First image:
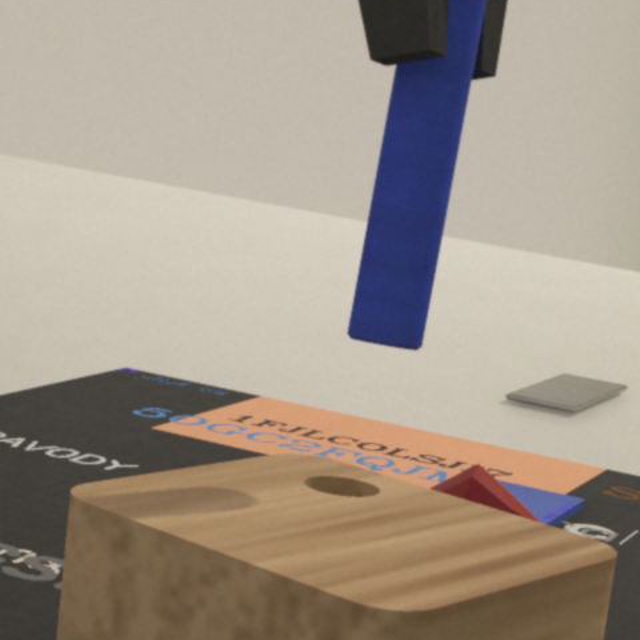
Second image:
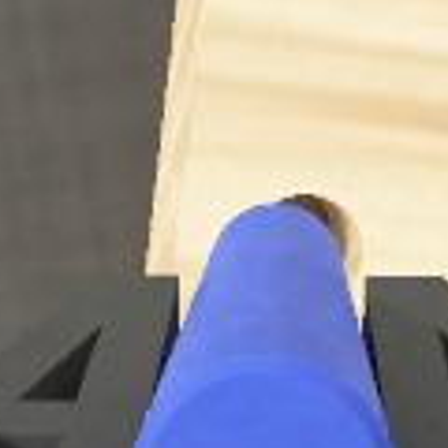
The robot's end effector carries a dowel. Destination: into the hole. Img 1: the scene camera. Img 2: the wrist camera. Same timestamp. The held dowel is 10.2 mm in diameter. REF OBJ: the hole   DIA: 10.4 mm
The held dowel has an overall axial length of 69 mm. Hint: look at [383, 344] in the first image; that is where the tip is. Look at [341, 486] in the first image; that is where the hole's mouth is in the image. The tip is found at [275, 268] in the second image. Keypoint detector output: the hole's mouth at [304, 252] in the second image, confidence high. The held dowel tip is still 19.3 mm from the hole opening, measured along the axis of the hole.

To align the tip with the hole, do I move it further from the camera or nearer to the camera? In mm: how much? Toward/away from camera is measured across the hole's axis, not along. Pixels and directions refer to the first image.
4 mm nearer

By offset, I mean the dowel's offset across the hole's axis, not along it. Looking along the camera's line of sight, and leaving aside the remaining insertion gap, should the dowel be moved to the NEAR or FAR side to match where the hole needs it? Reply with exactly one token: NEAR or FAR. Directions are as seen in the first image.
NEAR

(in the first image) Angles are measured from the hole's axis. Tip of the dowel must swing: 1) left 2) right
2

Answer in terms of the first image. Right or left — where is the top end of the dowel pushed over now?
It is pushed over to the right.

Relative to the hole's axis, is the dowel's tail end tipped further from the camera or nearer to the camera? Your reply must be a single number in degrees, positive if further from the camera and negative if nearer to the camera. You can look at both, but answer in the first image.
7.2

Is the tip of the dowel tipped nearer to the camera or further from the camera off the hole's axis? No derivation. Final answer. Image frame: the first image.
nearer

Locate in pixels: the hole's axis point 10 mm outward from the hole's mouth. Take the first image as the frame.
[351, 414]

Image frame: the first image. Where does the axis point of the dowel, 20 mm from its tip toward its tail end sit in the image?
[410, 197]

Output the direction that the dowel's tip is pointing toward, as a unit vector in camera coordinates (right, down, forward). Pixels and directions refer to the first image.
[-0.17, 0.98, 0.09]

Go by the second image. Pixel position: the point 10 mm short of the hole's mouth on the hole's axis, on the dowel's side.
[321, 264]

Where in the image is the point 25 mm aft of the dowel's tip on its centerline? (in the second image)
[273, 316]

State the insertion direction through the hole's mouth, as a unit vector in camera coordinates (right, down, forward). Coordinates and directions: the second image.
[-0.14, -0.06, 0.99]

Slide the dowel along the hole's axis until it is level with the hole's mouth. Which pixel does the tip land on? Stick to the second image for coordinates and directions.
[247, 245]

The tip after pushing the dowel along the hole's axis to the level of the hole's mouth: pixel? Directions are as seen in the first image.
[365, 482]

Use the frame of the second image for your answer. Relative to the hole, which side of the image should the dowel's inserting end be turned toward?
Left

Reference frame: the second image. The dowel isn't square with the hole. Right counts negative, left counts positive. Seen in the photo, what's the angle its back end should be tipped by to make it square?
-7.7°
